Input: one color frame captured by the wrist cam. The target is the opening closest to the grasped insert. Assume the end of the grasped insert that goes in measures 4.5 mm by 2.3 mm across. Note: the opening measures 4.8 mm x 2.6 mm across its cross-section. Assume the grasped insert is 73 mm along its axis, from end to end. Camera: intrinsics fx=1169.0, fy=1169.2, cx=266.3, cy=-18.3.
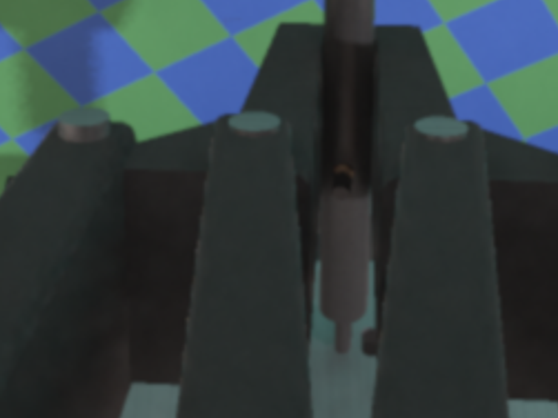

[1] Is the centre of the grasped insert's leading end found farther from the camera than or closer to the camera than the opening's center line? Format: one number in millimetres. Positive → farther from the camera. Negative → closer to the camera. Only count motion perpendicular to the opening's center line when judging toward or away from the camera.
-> 0
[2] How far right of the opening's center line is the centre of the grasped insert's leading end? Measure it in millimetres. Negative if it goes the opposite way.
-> -4
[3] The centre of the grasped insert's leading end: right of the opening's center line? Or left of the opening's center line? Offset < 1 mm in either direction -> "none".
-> Left
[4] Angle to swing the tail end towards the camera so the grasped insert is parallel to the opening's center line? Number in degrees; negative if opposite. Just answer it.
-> 4
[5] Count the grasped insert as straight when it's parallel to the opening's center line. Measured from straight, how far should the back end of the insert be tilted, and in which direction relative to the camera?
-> 4°, toward the camera
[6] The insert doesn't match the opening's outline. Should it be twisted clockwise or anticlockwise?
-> anticlockwise
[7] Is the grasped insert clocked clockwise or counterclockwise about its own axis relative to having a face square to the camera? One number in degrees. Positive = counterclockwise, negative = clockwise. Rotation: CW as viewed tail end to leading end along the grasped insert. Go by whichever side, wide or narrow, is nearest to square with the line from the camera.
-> -5
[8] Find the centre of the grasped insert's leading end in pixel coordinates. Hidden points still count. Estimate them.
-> [343, 341]
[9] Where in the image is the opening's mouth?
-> [370, 341]
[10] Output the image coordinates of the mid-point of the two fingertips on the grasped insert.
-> [347, 104]
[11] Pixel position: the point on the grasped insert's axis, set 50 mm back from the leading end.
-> [348, 56]
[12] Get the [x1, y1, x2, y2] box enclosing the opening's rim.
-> [360, 327, 380, 356]
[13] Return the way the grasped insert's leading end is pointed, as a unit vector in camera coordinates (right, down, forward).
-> [0.02, 0.83, 0.56]
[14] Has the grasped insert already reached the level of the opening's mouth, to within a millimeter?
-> Yes
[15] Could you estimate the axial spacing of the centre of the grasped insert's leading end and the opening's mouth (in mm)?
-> 0 mm
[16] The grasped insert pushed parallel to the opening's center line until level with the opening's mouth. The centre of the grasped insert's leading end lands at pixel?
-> [343, 342]
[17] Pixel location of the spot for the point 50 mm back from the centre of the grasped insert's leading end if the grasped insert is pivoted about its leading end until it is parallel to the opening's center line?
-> [351, 76]
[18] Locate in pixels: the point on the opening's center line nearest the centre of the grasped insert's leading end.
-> [370, 340]
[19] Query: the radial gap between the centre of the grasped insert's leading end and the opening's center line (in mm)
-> 4 mm
